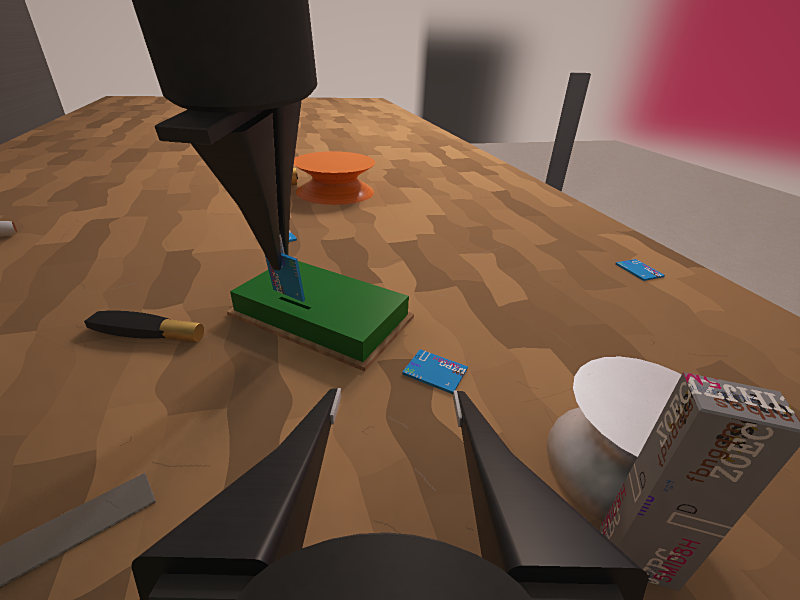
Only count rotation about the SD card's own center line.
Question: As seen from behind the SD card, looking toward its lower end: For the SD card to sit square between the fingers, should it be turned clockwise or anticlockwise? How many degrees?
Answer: anticlockwise, 18 degrees
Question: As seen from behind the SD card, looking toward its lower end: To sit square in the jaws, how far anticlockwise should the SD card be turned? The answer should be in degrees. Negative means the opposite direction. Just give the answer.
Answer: 18
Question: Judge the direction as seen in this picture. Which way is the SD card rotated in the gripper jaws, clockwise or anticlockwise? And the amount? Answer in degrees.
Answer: clockwise, 18 degrees
